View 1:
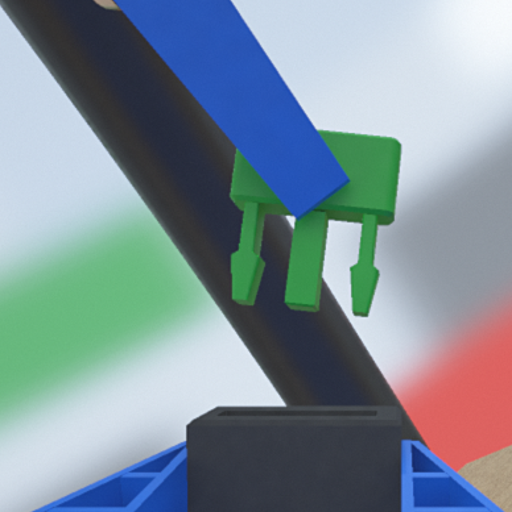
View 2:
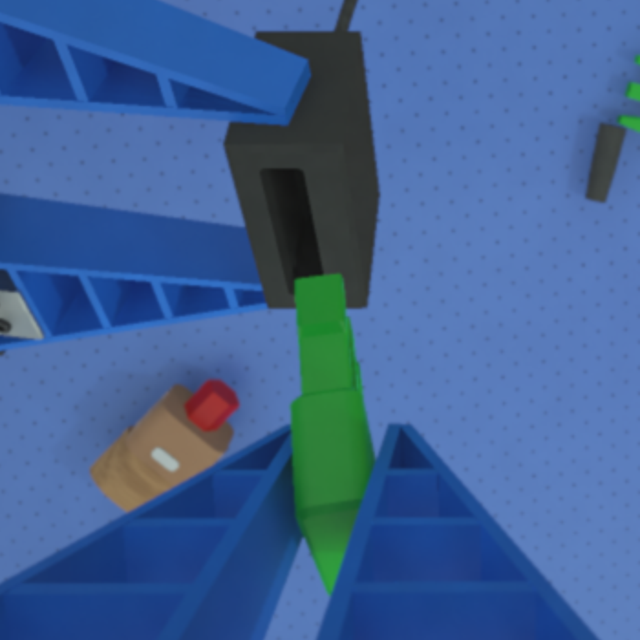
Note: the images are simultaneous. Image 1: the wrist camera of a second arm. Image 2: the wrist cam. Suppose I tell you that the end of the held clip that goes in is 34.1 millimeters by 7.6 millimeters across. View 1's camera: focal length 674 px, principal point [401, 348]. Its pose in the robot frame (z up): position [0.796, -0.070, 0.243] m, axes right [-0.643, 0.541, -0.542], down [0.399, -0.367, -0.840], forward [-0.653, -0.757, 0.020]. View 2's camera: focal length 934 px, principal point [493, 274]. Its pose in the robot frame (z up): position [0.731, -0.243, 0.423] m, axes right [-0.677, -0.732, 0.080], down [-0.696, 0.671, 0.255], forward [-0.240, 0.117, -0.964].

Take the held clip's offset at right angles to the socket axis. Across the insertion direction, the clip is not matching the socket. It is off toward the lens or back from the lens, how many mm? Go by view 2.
Toward the lens, 2.8 mm.
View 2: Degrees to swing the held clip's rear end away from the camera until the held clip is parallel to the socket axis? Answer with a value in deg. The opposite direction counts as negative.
-3.6
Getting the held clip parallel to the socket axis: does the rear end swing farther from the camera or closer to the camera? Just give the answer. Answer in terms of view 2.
closer
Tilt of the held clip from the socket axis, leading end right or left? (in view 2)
left
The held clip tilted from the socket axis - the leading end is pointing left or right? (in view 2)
left
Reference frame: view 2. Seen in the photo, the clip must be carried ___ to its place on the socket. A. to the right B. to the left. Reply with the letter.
B
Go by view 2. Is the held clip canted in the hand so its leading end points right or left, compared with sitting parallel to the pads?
left
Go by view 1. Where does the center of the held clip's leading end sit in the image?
[301, 308]
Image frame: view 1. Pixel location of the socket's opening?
[298, 413]
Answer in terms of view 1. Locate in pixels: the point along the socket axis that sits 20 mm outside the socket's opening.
[297, 322]
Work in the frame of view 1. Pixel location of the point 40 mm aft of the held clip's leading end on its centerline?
[321, 143]
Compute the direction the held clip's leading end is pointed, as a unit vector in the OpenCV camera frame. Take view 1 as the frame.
[-0.10, 0.99, -0.10]
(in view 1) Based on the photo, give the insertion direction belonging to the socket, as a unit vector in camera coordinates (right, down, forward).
[0.00, 1.00, 0.06]
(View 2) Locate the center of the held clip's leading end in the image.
[330, 328]
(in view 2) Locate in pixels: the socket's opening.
[295, 236]
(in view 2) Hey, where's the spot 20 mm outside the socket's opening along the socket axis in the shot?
[280, 316]
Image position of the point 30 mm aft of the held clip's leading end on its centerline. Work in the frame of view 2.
[343, 487]
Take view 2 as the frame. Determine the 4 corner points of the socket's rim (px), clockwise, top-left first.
[258, 168], [303, 167], [328, 295], [289, 295]
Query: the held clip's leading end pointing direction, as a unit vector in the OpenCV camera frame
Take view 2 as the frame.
[-0.17, -0.80, 0.58]
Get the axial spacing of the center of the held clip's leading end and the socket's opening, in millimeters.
23.1 mm
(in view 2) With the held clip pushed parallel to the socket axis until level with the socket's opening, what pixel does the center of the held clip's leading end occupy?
[343, 234]
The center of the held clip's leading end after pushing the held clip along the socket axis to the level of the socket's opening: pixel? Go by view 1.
[302, 406]
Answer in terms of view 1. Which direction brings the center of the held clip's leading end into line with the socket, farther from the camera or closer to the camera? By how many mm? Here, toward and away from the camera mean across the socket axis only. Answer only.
closer, 9.2 mm
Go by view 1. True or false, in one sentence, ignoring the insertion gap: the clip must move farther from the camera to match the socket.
False, it must not move farther from the camera.
